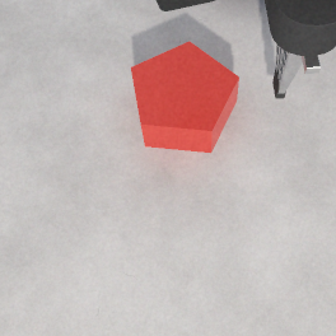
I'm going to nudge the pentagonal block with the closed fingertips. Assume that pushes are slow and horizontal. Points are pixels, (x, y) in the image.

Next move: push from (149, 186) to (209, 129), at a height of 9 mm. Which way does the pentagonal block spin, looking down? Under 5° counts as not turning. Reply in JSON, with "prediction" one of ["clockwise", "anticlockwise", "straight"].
{"prediction": "anticlockwise"}
